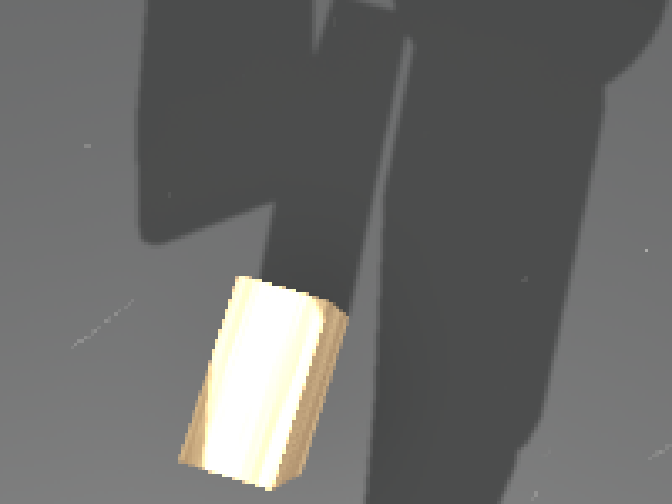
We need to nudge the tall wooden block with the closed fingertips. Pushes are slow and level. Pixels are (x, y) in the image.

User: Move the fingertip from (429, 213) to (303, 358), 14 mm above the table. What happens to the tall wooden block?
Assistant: It slides along with almost no turn.
